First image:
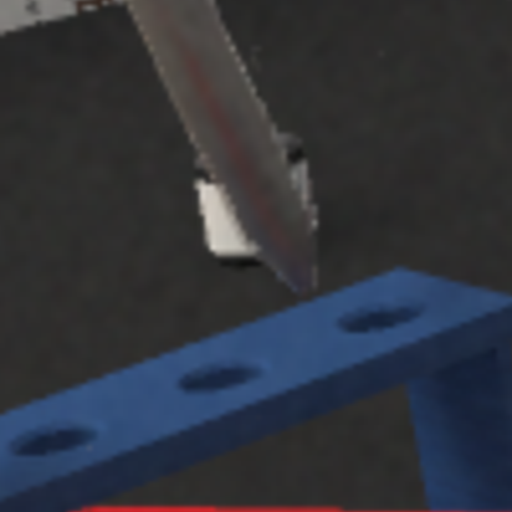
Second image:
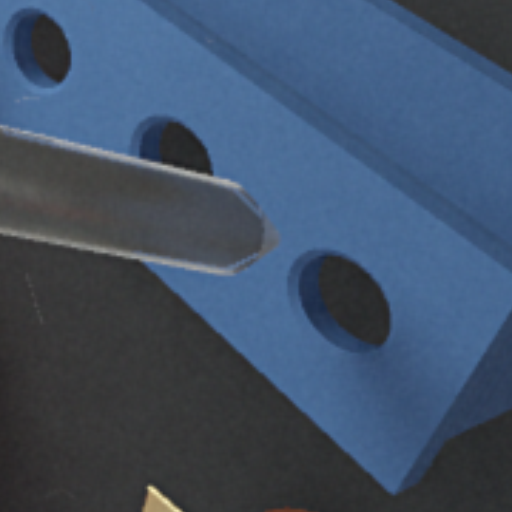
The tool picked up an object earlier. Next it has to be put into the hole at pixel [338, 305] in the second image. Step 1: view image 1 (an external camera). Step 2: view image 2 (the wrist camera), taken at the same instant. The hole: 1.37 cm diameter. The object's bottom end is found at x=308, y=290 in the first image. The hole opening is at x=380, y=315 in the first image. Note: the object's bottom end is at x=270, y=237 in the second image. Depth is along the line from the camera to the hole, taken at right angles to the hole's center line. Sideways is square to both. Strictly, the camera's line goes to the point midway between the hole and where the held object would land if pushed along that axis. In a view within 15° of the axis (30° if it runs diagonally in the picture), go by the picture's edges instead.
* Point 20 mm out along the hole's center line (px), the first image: x=360, y=204
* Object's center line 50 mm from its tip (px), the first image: x=181, y=27
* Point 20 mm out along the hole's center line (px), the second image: x=252, y=336
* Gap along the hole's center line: 6.9 mm
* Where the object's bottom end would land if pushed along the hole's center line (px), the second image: x=298, y=228
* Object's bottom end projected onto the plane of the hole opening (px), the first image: x=315, y=328
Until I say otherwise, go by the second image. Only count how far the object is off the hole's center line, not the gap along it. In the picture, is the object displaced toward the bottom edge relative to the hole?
No
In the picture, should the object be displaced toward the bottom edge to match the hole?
Yes
